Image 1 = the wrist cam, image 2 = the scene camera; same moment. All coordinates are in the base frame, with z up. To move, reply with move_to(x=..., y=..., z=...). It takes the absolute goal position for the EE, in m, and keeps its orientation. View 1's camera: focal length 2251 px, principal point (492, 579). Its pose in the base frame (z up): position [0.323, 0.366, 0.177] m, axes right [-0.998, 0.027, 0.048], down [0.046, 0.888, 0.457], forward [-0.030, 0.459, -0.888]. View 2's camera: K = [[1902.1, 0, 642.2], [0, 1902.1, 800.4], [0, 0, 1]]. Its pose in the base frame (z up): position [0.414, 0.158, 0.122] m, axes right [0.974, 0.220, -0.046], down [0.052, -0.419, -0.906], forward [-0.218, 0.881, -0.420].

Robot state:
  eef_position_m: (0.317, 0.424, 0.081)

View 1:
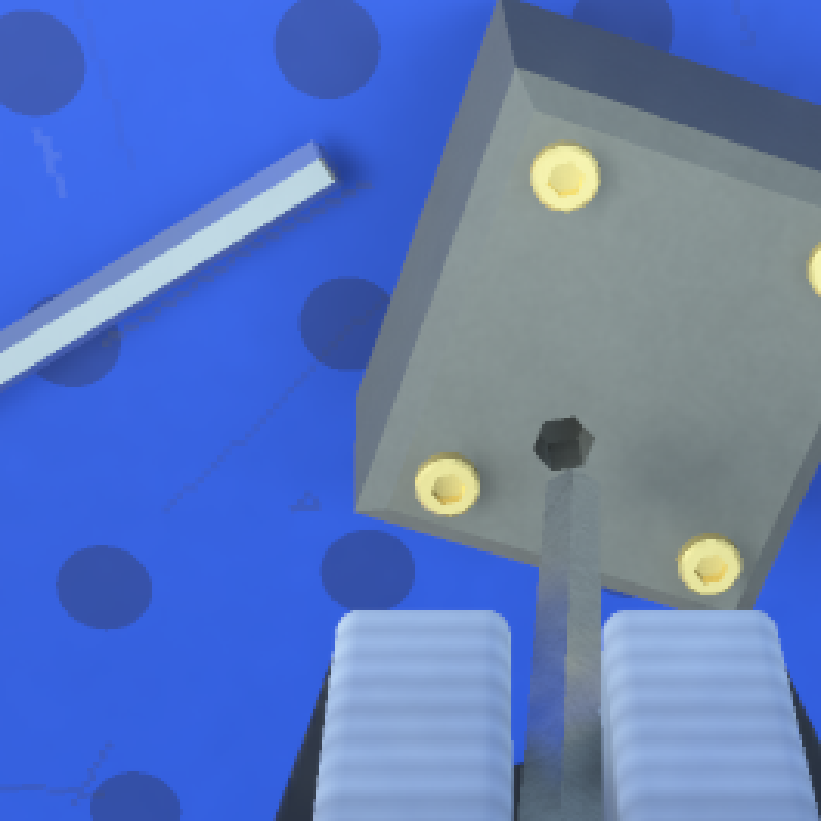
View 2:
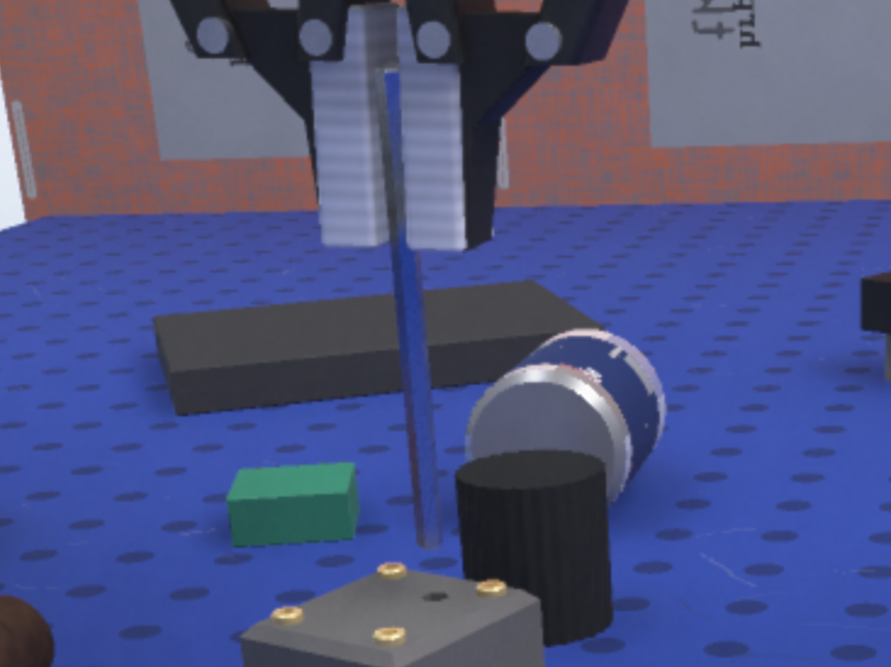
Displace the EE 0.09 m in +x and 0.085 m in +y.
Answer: move_to(x=0.407, y=0.509, z=0.081)
